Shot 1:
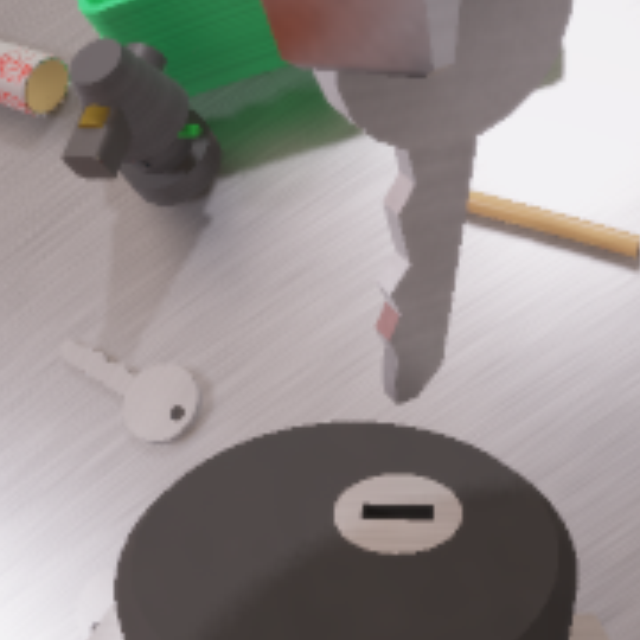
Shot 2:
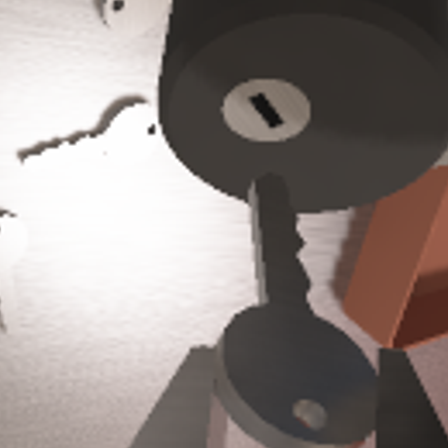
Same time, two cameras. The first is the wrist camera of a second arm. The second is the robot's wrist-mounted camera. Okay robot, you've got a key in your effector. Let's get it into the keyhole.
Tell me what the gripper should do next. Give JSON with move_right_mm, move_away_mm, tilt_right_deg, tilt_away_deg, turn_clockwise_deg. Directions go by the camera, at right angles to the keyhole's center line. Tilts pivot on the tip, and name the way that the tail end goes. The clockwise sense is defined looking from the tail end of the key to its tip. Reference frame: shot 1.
{"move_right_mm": -0.3, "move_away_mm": 1.7, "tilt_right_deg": -5, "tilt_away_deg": 10, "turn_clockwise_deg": 36}

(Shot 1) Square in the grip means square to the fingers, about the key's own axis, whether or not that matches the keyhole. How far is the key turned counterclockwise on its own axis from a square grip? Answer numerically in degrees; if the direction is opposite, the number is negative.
-29
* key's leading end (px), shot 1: [400, 394]
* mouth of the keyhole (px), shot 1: [397, 512]
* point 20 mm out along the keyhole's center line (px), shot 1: [397, 338]
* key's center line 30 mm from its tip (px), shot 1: [438, 94]
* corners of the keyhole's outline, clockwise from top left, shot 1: [362, 504], [434, 505], [433, 520], [360, 519]
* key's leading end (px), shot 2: [272, 180]
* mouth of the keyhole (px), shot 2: [266, 110]
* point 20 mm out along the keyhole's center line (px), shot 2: [261, 212]
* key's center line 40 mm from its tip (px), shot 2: [301, 406]
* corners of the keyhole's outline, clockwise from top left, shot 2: [247, 97], [262, 92], [285, 123], [271, 129]
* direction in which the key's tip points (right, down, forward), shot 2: [-0.14, -0.75, 0.64]
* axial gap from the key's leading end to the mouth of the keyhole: 15.1 mm
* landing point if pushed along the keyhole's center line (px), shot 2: [275, 105]
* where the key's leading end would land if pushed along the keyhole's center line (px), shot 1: [400, 523]

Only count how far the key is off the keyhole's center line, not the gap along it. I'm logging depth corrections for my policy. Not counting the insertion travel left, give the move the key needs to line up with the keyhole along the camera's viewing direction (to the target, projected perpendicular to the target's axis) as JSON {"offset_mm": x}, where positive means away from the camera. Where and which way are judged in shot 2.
{"offset_mm": 1.2}

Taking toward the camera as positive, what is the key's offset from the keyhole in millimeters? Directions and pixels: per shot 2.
1.2 mm
